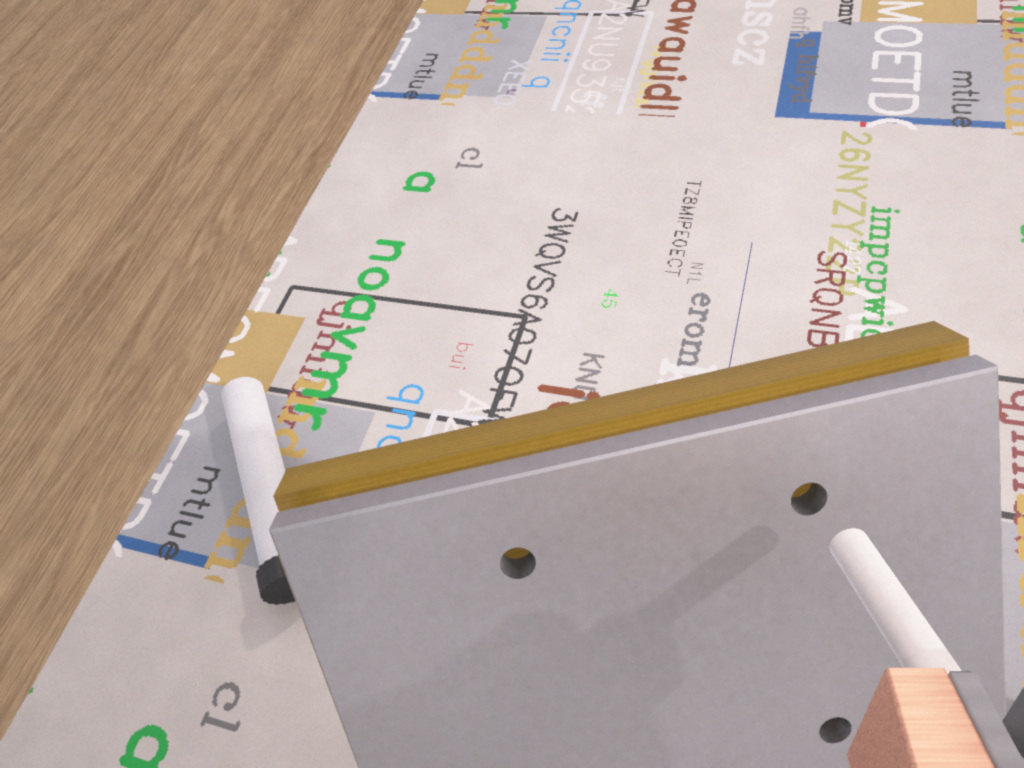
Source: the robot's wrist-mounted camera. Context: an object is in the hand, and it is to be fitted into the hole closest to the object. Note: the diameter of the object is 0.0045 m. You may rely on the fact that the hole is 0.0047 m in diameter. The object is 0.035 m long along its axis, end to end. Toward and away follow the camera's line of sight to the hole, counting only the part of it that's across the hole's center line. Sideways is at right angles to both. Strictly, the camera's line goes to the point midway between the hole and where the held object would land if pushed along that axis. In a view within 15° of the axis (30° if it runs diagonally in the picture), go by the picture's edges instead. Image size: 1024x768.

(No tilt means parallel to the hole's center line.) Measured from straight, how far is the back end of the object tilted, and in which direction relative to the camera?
8.9°, away from the camera
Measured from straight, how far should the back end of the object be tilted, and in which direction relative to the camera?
8.9°, toward the camera
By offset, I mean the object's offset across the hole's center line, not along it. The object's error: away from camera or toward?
Away from the camera.
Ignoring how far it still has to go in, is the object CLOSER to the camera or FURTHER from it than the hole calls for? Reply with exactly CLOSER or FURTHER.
FURTHER
